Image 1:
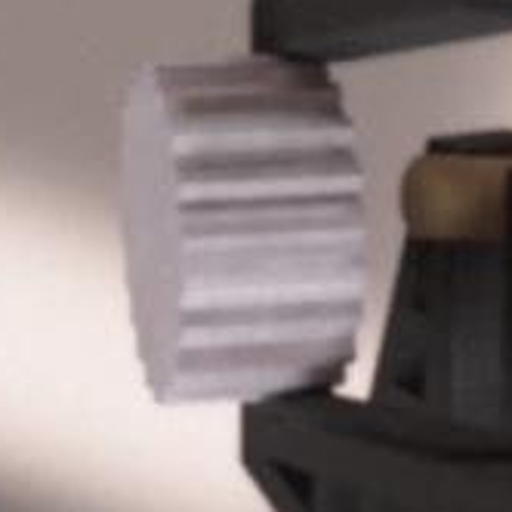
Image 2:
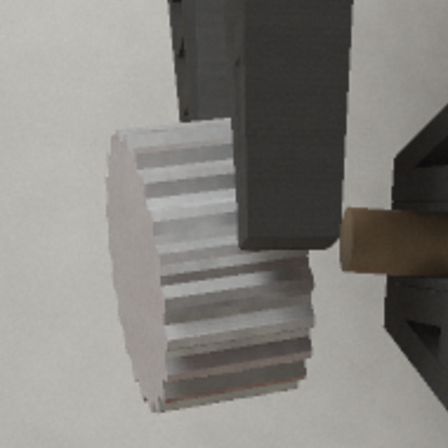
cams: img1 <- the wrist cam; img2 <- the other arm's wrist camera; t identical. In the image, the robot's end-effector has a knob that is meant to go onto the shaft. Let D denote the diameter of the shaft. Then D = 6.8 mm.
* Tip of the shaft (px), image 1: [420, 196]
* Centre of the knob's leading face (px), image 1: [316, 223]
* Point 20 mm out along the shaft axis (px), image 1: [196, 188]
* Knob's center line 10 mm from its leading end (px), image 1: [195, 230]
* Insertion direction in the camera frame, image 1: [0.92, 0.03, 0.39]
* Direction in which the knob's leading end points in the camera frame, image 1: [0.98, -0.05, 0.18]
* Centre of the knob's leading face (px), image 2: [270, 252]
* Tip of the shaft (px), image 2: [346, 239]
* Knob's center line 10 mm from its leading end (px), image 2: [172, 266]
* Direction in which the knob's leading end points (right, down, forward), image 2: [0.94, -0.12, 0.33]
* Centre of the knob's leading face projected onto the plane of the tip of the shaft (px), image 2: [350, 257]
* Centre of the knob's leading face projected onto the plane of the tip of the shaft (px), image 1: [404, 226]

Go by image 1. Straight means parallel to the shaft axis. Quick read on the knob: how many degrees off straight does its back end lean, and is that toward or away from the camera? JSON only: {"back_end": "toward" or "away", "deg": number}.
{"back_end": "away", "deg": 12}

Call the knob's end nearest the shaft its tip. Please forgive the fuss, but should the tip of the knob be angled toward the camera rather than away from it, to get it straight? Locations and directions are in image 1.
No

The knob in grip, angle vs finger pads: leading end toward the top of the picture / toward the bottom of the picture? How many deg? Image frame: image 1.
5 degrees up

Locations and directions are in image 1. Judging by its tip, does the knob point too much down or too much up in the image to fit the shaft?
up

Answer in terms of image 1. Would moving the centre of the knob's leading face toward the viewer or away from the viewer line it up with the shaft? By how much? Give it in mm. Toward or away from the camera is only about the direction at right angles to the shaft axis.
2.4 mm toward
